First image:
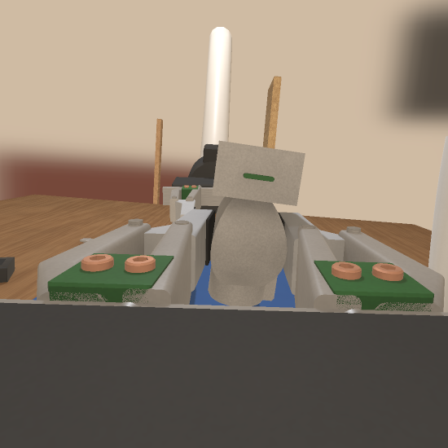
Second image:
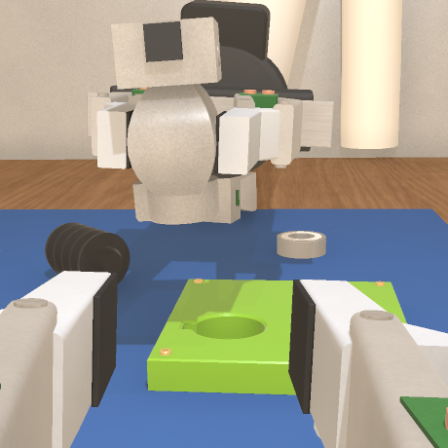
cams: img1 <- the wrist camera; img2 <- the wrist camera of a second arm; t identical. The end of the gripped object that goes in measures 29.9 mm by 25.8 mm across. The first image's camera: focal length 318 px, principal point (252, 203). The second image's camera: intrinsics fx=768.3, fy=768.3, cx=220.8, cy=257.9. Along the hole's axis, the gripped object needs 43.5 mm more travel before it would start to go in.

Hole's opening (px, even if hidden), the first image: (195, 389)
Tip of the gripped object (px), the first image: (235, 294)
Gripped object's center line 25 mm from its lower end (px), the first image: (243, 241)
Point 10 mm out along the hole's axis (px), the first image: (196, 369)
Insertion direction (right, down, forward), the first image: [-0.09, 0.99, 0.14]
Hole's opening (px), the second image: (228, 325)
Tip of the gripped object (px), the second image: (184, 217)
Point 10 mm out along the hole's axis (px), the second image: (228, 300)
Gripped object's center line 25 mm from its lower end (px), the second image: (179, 147)
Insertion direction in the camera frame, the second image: [0.02, 0.97, 0.25]
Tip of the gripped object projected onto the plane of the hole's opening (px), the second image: (187, 331)
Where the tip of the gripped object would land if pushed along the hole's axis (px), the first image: (228, 380)

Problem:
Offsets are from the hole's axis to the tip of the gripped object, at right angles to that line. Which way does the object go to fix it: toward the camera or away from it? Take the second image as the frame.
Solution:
Away from the camera, 5.1 mm.

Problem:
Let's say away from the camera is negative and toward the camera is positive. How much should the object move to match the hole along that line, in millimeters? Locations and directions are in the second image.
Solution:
-5.1 mm

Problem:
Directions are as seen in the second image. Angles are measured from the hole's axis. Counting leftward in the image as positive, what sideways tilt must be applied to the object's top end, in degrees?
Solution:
-3°

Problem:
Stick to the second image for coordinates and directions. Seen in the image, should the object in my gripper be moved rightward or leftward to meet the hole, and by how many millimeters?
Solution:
Rightward, 15.5 mm

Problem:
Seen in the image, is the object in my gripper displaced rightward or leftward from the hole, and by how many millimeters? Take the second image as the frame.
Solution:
Leftward, 15.5 mm

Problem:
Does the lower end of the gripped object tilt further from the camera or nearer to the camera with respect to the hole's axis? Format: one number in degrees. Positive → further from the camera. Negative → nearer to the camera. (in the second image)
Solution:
0

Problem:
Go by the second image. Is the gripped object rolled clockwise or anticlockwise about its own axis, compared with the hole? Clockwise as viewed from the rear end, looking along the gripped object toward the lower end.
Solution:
Anticlockwise
